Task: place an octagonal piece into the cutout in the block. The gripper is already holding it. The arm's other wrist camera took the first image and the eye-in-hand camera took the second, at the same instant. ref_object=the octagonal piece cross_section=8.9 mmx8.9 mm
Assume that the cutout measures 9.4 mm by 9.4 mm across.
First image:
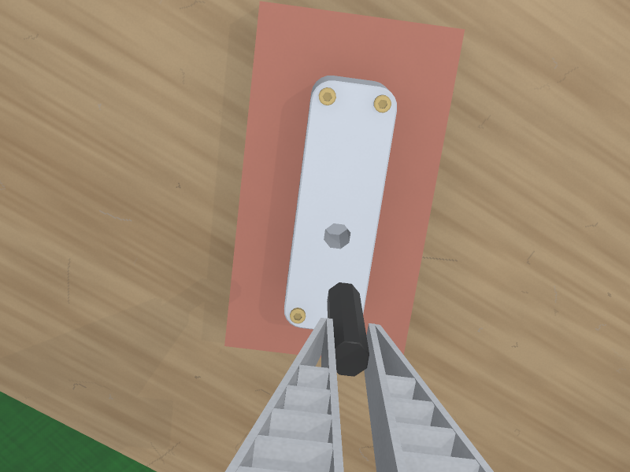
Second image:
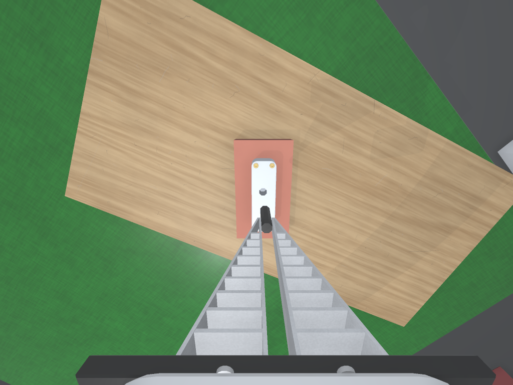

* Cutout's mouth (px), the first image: (337, 236)
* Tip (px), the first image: (343, 297)
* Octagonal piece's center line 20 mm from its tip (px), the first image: (346, 326)
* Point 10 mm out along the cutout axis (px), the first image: (338, 244)
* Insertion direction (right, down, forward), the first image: [0.00, -0.30, 0.95]
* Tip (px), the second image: (264, 209)
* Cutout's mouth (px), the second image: (263, 191)
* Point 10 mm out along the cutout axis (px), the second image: (263, 194)
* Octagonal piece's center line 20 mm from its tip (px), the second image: (265, 218)
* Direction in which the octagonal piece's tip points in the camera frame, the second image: [0.00, -0.30, 0.95]
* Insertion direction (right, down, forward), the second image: [0.00, -0.30, 0.95]
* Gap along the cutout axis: 58 mm
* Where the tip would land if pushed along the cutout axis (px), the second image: (263, 191)
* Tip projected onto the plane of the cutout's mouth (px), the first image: (337, 236)
